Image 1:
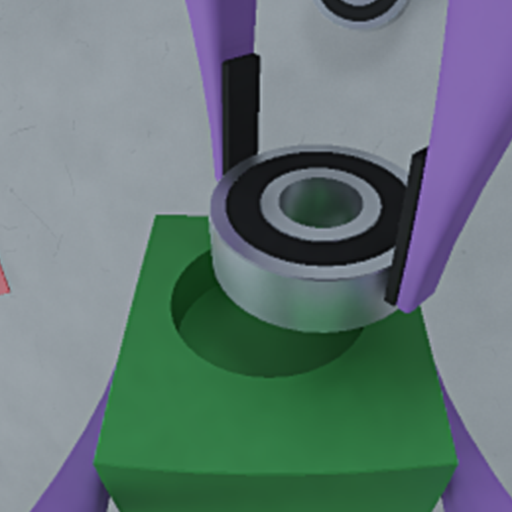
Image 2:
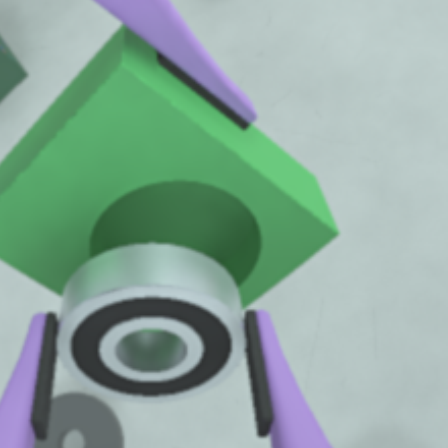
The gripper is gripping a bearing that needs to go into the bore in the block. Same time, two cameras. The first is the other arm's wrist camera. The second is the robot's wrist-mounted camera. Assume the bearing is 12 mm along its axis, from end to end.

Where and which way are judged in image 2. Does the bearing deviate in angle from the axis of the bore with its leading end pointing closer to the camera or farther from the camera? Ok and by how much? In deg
0 deg

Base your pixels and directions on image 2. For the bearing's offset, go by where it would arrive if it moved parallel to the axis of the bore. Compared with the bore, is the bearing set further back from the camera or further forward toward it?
Further back

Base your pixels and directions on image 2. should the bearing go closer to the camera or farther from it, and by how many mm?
closer to the camera, 6.5 mm

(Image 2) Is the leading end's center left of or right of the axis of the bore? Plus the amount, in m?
0.0058 m left

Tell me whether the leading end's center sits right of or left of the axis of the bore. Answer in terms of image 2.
left
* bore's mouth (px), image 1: [269, 298]
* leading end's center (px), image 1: [318, 252]
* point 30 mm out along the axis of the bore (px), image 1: [268, 168]
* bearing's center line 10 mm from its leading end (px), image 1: [320, 208]
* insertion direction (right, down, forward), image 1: [0.00, 0.88, 0.48]
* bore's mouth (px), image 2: [175, 251]
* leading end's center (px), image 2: [150, 310]
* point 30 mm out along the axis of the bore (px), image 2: [182, 357]
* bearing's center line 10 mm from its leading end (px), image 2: [151, 345]
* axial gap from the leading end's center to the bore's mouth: 0.0115 m
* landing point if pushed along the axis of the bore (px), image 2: [150, 273]
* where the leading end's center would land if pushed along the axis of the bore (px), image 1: [315, 296]

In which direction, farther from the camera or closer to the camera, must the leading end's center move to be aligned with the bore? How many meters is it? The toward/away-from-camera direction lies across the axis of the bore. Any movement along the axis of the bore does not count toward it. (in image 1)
0.0006 m closer
